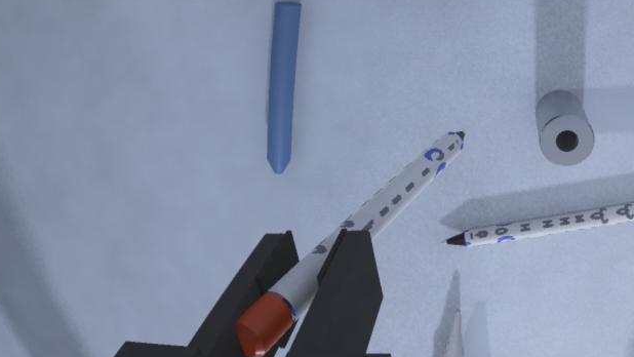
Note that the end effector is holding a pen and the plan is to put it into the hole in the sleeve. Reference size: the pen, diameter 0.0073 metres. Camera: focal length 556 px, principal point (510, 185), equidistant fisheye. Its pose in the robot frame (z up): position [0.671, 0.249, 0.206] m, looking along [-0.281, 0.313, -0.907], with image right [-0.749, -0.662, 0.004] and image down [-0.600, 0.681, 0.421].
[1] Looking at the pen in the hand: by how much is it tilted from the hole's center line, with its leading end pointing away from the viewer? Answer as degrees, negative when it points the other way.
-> 1
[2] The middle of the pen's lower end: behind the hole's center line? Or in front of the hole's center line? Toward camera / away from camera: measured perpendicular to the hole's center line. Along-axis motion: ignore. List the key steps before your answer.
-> Leading end at (464, 131), hole at (567, 141)
Gap along the axis ≈ 10.3 mm
Pushed straight in, it lands at (466, 121)
Its miss has a component of 24.2 px toward the viewer
Scale that way ≈ 2.84 px/mm
Offset = 24.2 / 2.84 = 8.5 mm
=> In front
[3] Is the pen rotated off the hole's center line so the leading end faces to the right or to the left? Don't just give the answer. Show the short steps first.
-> Leading end at (464, 131)
50 mm back along its center line: (391, 199)
If it were straight, that would be at (448, 203)
The difference has a component of 58.2 px to the left
At about 4.21 px/mm, that's 58.2 / 4.21 = 13.8 mm
Its back end leans asin(13.8 / 50) = 16° that way, so its leading end points to the right
=> Right
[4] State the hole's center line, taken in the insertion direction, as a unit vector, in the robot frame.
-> [0.00, 0.00, -1.00]
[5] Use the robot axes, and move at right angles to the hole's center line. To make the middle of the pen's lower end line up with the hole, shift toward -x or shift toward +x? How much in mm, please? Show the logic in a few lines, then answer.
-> Move to the right ≈ 33.0 mm, along [-0.72, -0.70, 0.00]
Move away from the viewer ≈ 8.5 mm, along [-0.70, 0.72, 0.00]
x: 33.0 × -0.72 + 8.5 × -0.7 = -29.7 mm
=> -x, 29.7 mm
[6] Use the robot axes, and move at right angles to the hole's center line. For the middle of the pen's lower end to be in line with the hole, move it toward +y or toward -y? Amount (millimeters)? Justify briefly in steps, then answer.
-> Move to the right ≈ 33.0 mm, along [-0.72, -0.70, 0.00]
Move away from the viewer ≈ 8.5 mm, along [-0.70, 0.72, 0.00]
y: 33.0 × -0.7 + 8.5 × 0.72 = -17.0 mm
=> -y, 17.0 mm
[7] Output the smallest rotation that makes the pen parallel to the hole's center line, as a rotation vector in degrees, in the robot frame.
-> [11, -12, 0]
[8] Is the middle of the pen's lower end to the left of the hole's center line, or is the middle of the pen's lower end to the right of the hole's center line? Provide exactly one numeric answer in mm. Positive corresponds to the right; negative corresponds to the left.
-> -33.0
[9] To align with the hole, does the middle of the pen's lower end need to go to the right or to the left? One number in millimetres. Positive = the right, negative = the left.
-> 33.0
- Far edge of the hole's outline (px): (567, 151)
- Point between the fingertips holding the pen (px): (325, 263)
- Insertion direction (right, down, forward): [0.00, -0.42, 0.91]
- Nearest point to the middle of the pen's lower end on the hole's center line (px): (570, 152)
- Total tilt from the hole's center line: 16°
